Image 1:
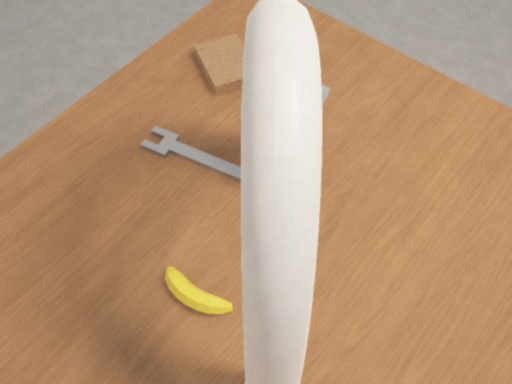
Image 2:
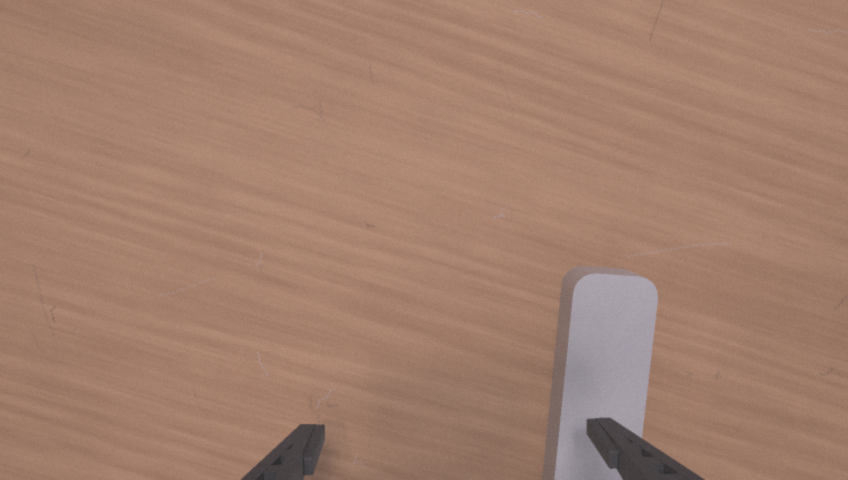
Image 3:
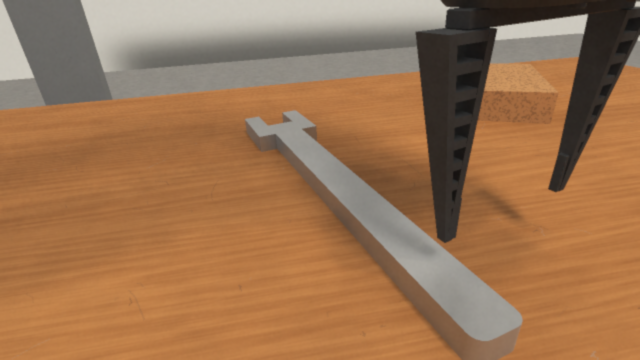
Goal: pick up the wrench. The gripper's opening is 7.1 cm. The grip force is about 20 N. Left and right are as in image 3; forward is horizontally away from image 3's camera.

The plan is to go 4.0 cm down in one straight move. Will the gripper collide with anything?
Yes.
